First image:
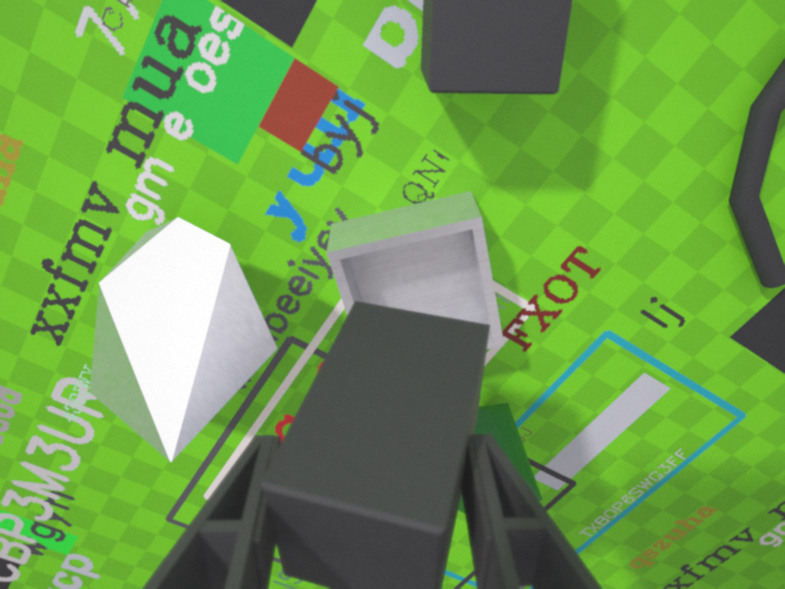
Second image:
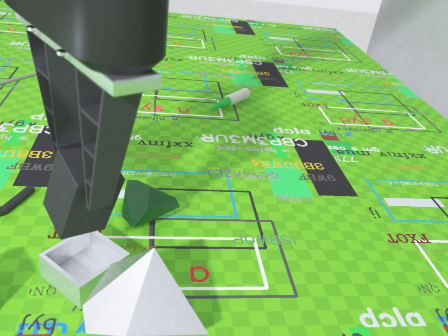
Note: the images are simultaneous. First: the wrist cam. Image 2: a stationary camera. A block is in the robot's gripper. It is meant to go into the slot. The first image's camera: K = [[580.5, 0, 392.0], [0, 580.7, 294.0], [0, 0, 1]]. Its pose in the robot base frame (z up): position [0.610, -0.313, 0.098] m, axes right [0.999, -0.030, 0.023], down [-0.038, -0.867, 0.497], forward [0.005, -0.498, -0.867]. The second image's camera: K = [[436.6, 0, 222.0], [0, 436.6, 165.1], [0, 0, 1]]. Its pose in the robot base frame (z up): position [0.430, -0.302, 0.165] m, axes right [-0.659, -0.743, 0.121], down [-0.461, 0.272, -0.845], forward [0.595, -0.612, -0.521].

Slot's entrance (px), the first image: x=419, y=301
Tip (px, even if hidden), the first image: x=419, y=359
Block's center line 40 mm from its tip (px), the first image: x=356, y=544
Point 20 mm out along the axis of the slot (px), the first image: x=425, y=346
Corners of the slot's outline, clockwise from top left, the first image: x=339, y=259, x=472, y=229, x=493, y=339, x=373, y=364
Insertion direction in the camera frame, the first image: [-0.02, -0.50, 0.87]
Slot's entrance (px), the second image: x=84, y=254
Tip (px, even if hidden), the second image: x=74, y=217
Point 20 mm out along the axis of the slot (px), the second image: x=83, y=228
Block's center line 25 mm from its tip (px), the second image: x=84, y=186
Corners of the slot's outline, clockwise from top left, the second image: x=44, y=254, x=89, y=229, x=123, y=253, x=80, y=282
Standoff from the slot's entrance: 33 mm
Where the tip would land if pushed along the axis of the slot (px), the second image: x=77, y=260
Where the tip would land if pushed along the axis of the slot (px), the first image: x=411, y=281
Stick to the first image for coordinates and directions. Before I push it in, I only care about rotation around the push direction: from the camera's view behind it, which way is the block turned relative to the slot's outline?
Clockwise
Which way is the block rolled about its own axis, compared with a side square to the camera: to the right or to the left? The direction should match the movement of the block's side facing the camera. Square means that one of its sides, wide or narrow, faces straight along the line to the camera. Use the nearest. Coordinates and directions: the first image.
Left
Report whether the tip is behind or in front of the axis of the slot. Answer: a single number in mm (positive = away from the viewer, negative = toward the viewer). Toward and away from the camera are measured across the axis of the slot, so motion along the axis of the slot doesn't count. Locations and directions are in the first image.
-6
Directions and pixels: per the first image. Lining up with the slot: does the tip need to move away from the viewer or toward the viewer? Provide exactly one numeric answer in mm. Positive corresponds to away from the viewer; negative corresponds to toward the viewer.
6
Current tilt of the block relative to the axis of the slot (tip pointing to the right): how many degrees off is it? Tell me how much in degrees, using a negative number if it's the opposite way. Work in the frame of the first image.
18
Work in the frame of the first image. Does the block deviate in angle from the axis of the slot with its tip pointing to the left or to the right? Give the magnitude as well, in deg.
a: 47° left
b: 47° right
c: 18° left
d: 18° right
d
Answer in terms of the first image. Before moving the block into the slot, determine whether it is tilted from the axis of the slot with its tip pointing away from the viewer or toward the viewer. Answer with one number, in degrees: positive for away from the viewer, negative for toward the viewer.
-7
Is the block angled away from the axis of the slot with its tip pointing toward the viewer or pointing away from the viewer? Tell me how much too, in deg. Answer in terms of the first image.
Toward, 7°
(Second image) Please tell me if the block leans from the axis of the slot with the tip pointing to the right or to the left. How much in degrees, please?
Left, 14°
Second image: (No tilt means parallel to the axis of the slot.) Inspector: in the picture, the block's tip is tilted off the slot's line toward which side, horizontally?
Left
